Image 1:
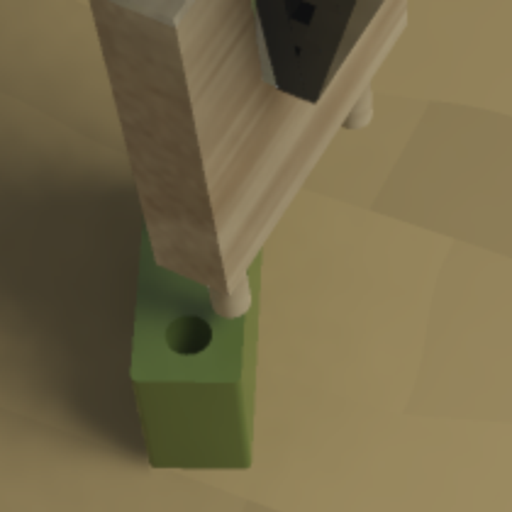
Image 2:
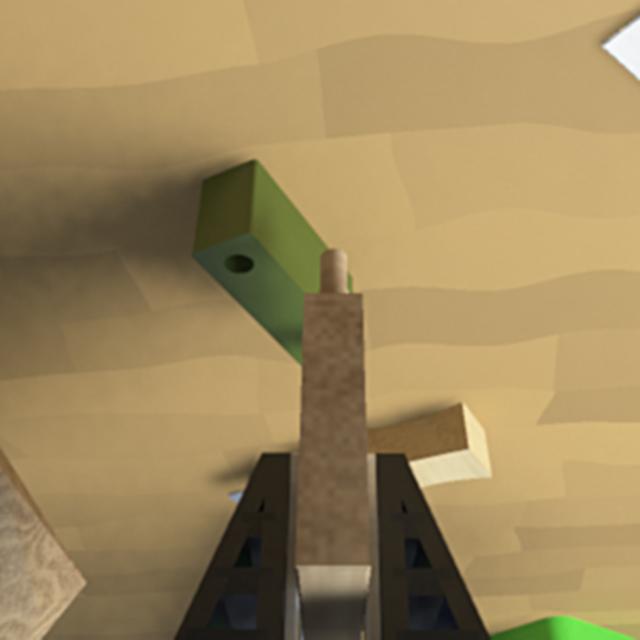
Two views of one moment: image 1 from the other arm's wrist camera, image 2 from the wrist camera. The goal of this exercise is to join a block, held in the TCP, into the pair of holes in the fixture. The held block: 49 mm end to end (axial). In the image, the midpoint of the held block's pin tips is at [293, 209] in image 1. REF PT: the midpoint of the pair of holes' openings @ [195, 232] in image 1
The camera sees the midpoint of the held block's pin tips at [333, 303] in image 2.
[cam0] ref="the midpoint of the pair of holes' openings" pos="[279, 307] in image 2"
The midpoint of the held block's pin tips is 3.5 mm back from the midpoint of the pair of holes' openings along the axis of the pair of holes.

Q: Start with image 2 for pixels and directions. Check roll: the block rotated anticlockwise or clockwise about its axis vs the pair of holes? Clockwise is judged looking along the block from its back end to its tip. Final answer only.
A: clockwise
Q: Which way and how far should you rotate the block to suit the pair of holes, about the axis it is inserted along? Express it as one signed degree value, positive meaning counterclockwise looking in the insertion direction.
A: +28°
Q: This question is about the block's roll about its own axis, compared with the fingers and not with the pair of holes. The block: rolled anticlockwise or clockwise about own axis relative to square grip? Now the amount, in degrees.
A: 0°
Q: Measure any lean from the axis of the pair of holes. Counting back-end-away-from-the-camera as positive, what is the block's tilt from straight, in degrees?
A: 3 degrees
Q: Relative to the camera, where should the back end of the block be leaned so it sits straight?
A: Toward the camera
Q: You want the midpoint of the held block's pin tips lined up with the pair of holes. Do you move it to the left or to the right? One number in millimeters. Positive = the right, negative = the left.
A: -9
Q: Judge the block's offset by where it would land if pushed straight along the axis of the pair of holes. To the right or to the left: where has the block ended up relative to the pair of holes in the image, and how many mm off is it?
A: To the right, 9 mm
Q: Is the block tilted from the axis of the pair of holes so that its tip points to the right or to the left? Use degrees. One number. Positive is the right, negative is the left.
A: 1
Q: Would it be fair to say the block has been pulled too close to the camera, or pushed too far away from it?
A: pulled
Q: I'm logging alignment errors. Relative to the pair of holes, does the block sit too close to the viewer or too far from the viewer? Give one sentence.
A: It sits too close to the viewer.
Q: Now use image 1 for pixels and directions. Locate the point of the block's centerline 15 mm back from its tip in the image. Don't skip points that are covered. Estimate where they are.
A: [281, 116]
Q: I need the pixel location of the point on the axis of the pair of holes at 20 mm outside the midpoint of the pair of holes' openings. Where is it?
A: [177, 104]
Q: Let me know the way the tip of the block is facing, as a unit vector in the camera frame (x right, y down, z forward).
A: [0.06, 0.36, 0.93]
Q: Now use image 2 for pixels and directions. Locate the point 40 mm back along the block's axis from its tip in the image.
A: [332, 546]
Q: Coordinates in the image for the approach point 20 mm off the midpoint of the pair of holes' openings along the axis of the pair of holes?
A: [276, 407]
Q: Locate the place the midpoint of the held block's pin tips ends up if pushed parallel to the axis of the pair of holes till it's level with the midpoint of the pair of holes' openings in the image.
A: [333, 287]
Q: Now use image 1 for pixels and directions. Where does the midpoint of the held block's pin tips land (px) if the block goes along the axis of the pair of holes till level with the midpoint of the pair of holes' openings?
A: [295, 229]
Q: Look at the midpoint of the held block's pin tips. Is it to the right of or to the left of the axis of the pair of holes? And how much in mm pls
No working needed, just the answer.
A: right, 11 mm
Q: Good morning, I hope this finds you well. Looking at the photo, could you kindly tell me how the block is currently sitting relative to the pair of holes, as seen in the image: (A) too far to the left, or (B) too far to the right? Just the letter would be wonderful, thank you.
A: B
